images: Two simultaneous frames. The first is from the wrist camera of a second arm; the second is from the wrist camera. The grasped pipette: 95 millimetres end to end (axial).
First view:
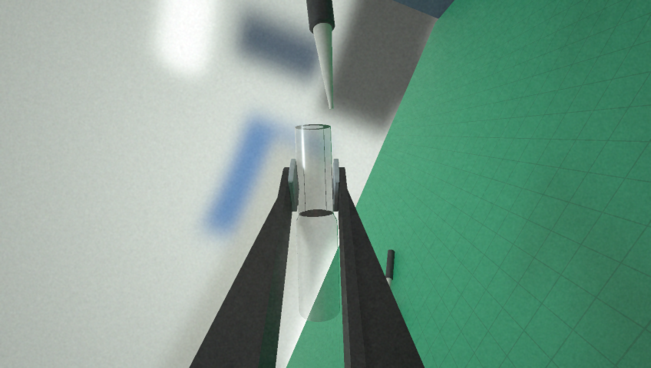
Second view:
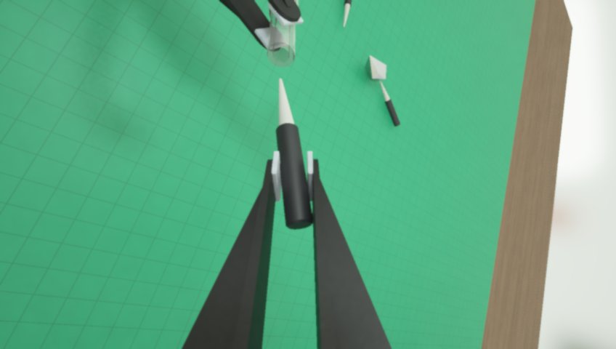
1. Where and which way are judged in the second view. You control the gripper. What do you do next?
Swing the grasped pipette's rear end 8 degrees left, pivoting on its leading end. Shift the grasped pipette 0.6 mm left and 10.5 mm to the near side. Then slide it straight in.
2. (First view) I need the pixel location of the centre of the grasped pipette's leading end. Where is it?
[331, 109]
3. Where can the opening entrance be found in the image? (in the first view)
[312, 127]
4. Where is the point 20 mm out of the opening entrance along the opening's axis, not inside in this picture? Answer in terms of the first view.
[311, 83]
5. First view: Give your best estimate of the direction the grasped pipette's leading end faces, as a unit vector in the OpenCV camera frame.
[0.11, 0.99, -0.03]
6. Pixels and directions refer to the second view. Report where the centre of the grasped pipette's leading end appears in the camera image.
[280, 79]
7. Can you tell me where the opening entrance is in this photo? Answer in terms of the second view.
[280, 55]
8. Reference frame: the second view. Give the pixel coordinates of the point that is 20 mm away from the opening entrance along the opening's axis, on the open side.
[279, 78]
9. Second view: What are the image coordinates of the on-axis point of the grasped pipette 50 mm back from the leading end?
[288, 144]
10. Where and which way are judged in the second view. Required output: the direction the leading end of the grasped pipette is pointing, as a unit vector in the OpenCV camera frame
[-0.15, -0.87, 0.46]
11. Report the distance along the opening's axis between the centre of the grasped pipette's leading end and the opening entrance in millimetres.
9.1 mm
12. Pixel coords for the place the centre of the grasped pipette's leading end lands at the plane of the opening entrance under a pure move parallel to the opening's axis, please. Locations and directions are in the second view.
[280, 69]
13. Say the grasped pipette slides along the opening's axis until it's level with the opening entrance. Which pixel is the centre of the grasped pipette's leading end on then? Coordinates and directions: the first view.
[332, 128]
